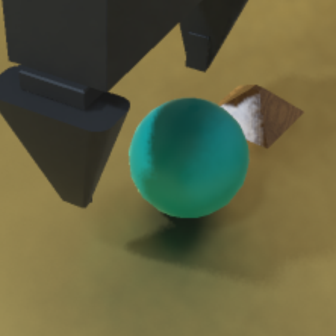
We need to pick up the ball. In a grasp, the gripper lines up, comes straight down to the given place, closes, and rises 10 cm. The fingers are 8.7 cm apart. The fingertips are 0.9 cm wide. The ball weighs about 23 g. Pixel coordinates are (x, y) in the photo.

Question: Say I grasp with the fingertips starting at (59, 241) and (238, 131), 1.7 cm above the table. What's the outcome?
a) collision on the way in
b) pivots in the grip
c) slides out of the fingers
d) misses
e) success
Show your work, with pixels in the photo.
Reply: Way in: clear.
The fingers overlap it by 2.4 cm from their tips.
Width at the pads: 4.0 cm
Once gripped, the pads press on it head-on.
Weight: about 23 g
Center of mass: (188, 158), 0.2 cm horizontally from the middle of where it's gripped
The pads can hold that.
Answer: e
